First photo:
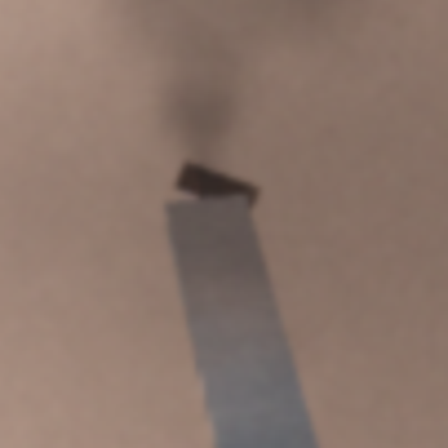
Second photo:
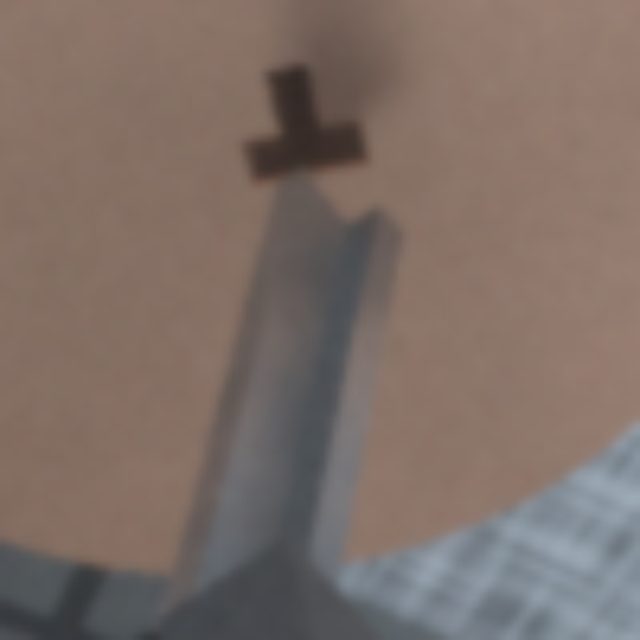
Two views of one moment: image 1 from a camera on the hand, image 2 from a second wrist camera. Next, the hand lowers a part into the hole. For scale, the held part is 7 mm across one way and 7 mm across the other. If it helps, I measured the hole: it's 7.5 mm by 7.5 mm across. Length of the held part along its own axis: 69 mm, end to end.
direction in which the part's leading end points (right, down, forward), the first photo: [-0.17, -0.60, 0.78]
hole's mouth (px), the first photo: (208, 210)
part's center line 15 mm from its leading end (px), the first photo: (229, 327)

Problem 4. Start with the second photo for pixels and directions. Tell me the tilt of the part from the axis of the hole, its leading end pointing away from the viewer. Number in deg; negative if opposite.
-2

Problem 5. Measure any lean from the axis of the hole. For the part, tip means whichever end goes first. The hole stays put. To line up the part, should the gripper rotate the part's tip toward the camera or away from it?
Rotate the tip 2° away from the camera.
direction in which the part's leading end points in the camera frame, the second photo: [0.18, -0.59, 0.78]

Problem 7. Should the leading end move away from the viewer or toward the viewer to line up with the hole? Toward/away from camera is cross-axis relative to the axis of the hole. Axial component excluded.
toward

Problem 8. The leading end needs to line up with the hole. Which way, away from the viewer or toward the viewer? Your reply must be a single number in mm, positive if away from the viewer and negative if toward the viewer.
-1.7

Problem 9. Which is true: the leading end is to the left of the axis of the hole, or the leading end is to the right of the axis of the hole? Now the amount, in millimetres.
right, 1.9 mm

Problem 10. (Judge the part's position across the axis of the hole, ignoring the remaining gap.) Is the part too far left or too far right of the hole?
right

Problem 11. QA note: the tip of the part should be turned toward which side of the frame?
Left

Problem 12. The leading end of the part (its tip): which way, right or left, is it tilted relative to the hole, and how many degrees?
Right, 5°

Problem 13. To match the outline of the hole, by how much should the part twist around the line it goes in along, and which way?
Clockwise, 24°.

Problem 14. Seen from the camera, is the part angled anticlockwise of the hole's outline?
Yes
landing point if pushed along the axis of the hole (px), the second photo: (327, 147)
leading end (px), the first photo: (206, 234)
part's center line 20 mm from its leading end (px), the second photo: (280, 403)
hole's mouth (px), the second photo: (299, 121)
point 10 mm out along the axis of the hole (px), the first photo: (212, 263)
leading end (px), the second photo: (323, 218)
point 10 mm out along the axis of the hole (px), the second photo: (293, 197)
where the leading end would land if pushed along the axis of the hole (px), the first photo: (203, 185)

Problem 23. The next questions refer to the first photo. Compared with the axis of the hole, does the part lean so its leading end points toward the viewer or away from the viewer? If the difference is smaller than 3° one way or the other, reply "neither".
neither

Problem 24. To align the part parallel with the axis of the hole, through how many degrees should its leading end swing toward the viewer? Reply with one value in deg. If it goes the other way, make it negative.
-2
